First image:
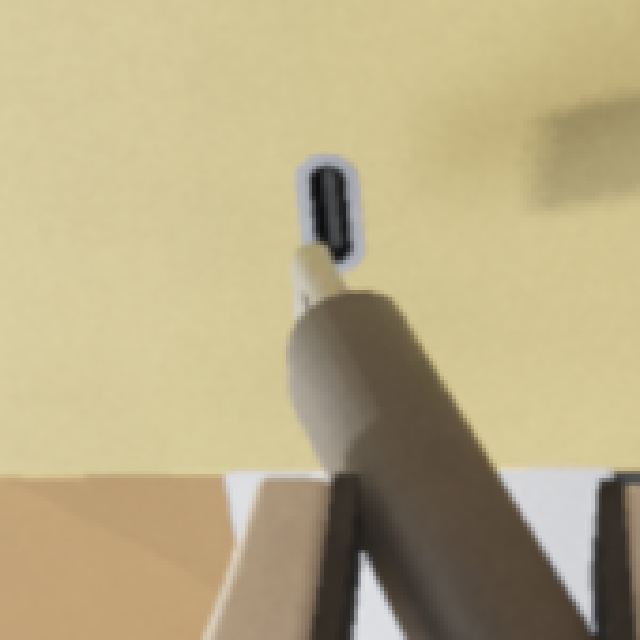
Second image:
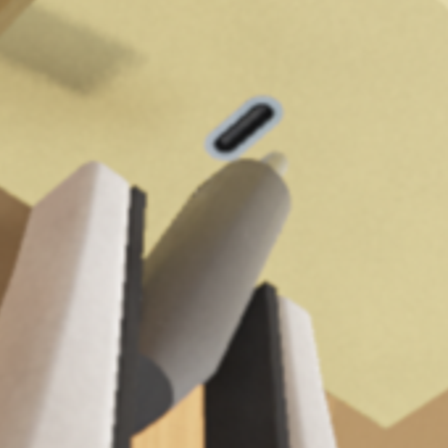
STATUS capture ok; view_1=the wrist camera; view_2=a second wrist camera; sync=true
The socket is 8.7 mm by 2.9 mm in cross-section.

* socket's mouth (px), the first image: [330, 214]
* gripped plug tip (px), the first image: [309, 289]
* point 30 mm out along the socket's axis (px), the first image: [279, 511]
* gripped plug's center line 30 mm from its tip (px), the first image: [483, 614]
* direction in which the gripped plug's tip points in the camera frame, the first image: [-0.40, -0.53, 0.75]
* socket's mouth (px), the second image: [243, 128]
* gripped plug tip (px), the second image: [255, 177]
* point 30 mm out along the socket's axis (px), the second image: [255, 346]
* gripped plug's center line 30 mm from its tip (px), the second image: [170, 319]
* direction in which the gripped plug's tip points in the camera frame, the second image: [0.27, -0.23, 0.93]
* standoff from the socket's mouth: 0.0081 m
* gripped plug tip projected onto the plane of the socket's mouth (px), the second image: [252, 128]
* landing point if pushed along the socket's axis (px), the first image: [322, 222]
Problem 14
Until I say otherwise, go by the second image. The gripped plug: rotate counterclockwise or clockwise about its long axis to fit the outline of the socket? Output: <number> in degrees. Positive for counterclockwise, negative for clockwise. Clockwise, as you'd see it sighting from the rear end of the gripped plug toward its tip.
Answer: 3
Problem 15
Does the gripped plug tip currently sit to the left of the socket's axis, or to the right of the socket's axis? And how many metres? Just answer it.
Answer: right, 0.0010 m
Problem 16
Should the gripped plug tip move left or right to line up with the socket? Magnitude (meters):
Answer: left, 0.0010 m
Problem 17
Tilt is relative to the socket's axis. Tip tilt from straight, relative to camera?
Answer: 20° away from the camera.
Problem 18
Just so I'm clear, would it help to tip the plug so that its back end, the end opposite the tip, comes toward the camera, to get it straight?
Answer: No
